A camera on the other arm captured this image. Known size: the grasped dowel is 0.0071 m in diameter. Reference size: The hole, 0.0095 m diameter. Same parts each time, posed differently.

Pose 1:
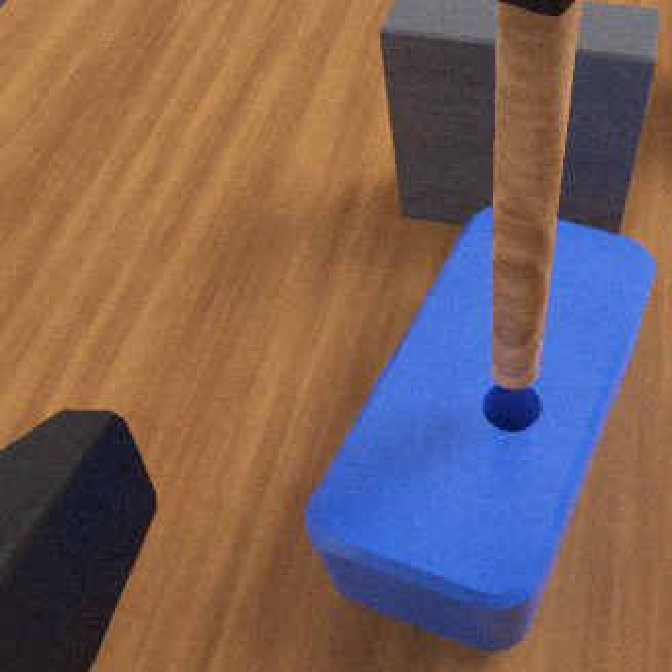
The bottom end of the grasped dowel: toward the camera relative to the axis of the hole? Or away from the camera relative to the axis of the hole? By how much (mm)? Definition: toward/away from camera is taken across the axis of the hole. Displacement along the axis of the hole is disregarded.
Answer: 0.0 mm

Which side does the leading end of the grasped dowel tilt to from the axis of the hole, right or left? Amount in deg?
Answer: 0°

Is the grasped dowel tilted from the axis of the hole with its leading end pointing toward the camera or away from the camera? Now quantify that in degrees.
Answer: 0°

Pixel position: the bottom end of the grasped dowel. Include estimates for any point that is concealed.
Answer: (514, 370)

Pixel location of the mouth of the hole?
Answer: (512, 406)

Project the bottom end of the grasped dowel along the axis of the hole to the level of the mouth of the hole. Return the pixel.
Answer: (512, 406)

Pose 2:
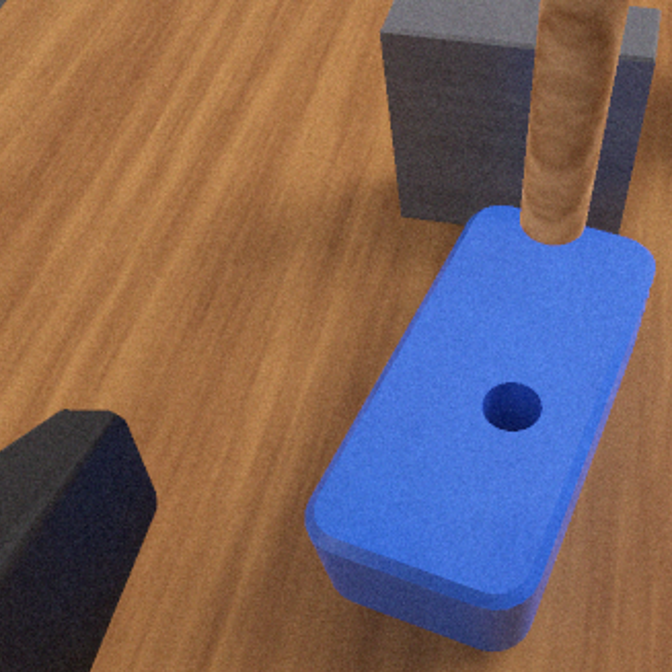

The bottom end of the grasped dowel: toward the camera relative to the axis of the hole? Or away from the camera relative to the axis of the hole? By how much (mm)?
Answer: Toward, 2.4 mm

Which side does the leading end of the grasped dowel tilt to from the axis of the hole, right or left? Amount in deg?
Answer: Left, 2°

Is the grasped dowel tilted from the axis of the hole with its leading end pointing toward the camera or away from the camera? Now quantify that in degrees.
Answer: Away, 2°

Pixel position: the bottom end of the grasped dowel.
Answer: (552, 221)

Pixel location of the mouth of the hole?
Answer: (512, 406)

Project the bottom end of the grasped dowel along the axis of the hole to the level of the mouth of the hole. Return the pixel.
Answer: (530, 420)

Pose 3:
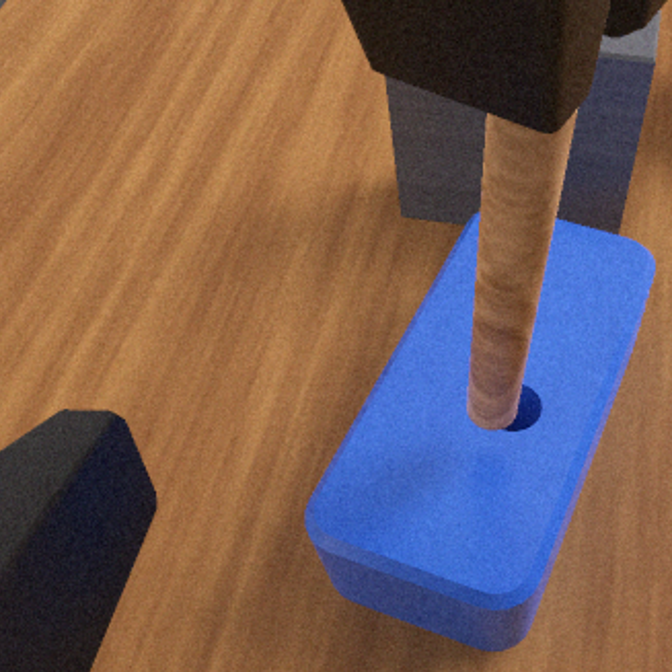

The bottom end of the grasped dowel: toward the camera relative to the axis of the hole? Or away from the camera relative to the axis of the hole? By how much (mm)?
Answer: Toward, 6.9 mm

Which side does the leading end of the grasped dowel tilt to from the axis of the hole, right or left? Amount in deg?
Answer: Left, 3°

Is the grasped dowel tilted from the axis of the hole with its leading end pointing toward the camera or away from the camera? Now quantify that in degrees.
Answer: Away, 6°

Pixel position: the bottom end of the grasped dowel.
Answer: (491, 408)

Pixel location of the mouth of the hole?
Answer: (512, 406)

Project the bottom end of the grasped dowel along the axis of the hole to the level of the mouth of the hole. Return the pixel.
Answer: (490, 442)

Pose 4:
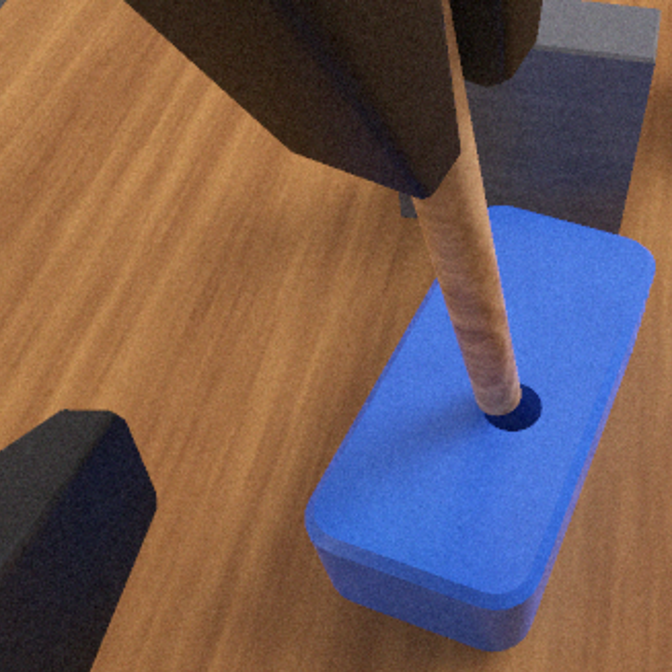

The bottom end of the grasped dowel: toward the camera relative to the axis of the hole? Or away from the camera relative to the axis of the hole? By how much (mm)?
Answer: Away, 0.8 mm

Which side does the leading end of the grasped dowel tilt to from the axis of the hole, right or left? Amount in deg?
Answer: Right, 8°

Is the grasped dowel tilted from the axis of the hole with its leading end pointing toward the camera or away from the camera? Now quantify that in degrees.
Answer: Away, 9°

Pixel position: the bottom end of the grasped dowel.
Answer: (498, 394)

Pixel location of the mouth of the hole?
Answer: (512, 406)

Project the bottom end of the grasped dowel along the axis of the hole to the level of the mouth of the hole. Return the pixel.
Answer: (498, 401)

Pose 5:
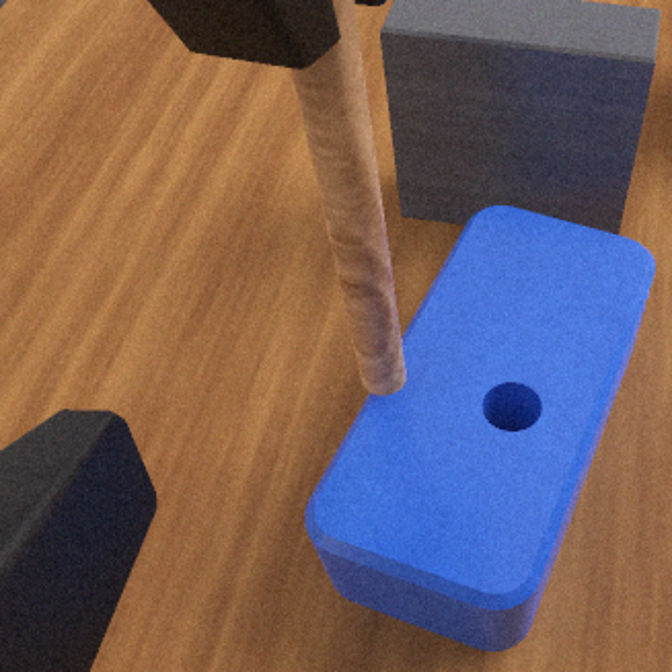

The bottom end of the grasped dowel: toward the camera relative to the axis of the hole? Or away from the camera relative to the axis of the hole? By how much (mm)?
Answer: Away, 6.9 mm

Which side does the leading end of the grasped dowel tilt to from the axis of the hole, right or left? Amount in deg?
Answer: 0°

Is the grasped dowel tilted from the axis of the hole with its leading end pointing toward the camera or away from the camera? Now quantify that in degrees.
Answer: Toward, 1°

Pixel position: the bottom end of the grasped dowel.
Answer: (383, 377)

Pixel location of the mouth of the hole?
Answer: (512, 406)

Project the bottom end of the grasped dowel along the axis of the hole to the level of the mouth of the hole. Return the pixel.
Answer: (384, 378)

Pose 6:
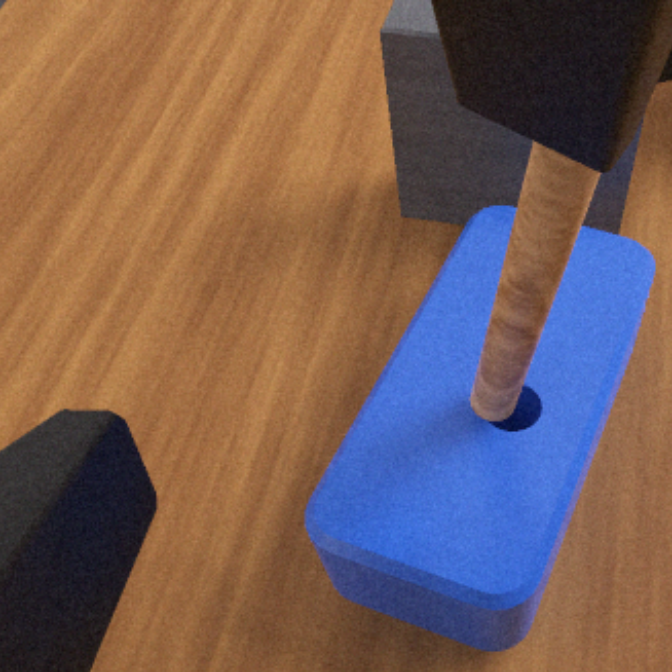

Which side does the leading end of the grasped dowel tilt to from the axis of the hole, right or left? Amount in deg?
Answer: Left, 8°

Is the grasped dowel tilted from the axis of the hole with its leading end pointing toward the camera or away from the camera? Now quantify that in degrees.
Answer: Away, 5°

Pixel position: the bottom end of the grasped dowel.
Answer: (492, 401)

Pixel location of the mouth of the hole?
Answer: (512, 406)

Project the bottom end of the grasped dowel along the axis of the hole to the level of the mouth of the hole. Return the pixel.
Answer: (492, 405)

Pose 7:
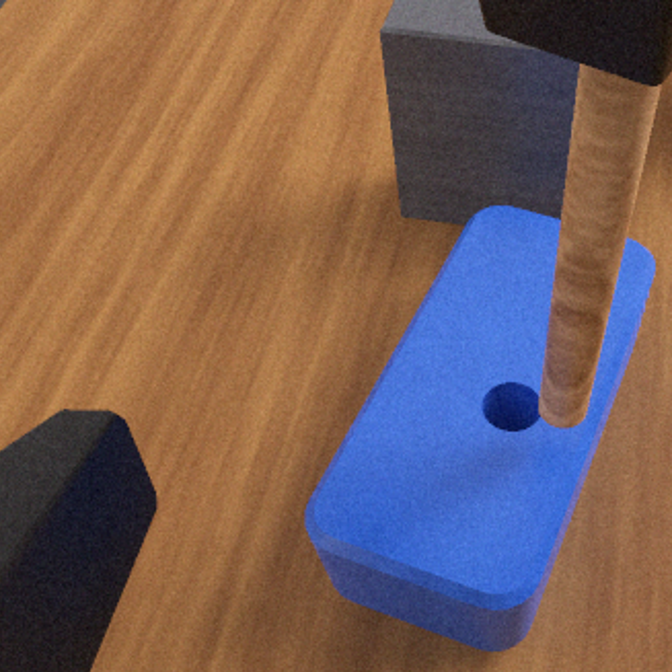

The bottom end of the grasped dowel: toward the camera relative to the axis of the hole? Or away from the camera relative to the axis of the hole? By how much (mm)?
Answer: Toward, 4.4 mm

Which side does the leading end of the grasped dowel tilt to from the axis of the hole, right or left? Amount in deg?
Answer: 0°

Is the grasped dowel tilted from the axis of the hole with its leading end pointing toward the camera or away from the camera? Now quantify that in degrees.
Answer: 0°

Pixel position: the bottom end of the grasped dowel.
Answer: (562, 407)

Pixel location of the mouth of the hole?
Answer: (512, 406)

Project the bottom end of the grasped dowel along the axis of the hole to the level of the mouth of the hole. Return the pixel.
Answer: (557, 435)

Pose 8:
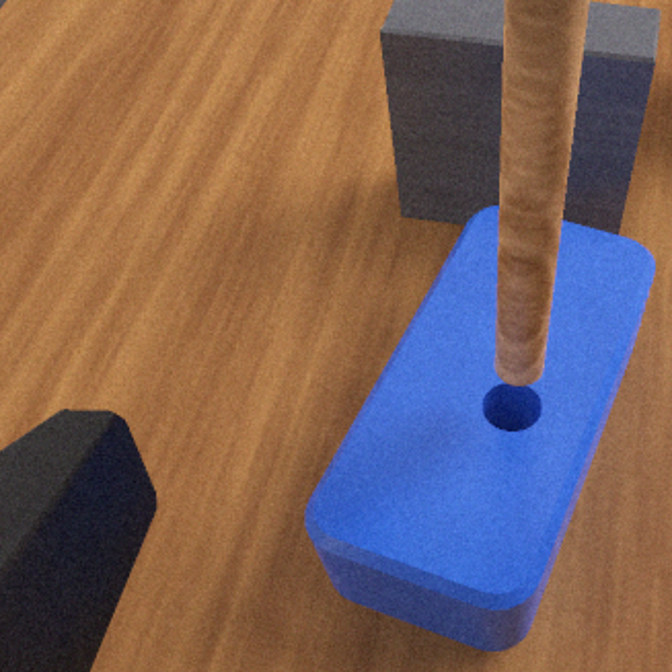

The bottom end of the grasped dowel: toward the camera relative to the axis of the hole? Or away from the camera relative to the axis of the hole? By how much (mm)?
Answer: Toward, 0.3 mm

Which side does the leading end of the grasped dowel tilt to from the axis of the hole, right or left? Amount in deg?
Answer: 0°

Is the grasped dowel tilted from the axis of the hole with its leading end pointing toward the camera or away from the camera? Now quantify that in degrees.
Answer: 0°

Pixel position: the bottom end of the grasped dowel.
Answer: (519, 366)

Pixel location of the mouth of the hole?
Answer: (512, 406)

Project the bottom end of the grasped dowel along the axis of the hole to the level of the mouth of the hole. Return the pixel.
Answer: (516, 408)
